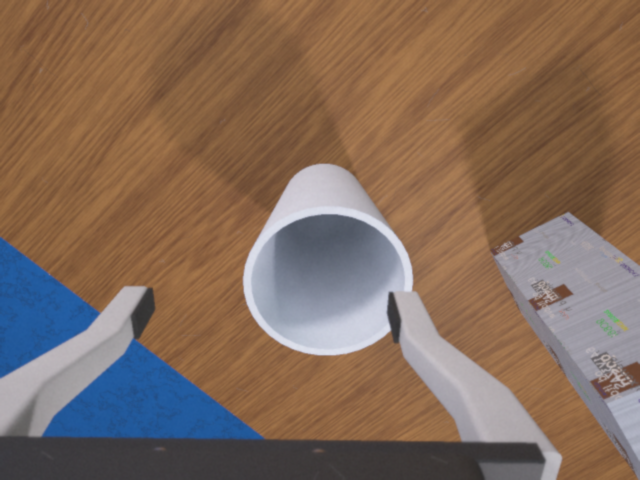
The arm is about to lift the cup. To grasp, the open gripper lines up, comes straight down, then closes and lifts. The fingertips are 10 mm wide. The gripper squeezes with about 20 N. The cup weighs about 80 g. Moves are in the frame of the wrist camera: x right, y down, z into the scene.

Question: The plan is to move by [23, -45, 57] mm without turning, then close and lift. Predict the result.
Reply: It slips out as the fingers close.

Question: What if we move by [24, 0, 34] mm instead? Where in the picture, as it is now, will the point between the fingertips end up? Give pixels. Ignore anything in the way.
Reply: [333, 290]

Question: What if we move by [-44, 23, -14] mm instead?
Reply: [141, 371]
